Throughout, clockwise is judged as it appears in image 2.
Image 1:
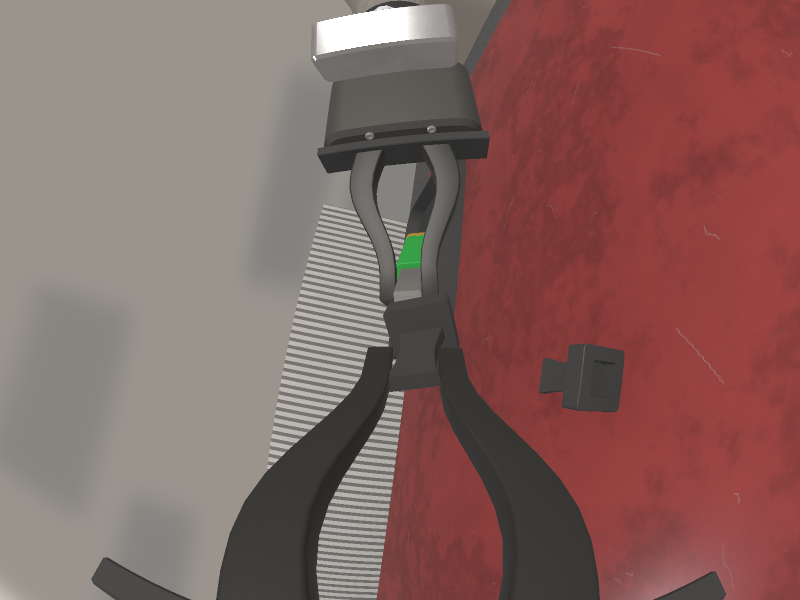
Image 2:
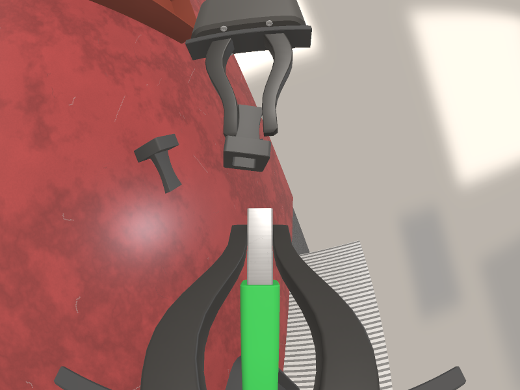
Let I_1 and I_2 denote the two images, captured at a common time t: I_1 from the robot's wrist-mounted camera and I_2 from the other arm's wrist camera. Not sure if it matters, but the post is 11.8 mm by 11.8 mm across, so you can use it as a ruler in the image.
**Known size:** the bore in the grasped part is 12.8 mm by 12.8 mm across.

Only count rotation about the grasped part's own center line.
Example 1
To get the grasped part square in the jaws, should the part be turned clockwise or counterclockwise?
counterclockwise
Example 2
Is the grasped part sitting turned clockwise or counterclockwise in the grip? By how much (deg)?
15° clockwise
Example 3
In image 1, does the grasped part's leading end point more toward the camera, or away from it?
away
